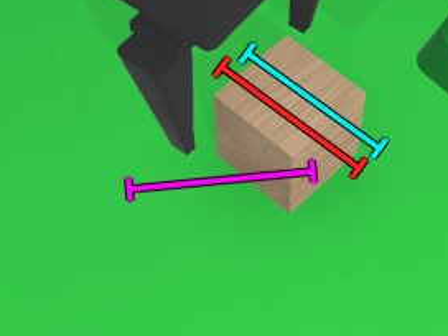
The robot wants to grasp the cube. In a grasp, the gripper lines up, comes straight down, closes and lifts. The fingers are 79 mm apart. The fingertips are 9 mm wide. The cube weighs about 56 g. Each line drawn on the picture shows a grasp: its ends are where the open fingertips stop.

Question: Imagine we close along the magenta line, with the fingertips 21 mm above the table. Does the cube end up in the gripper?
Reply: No.
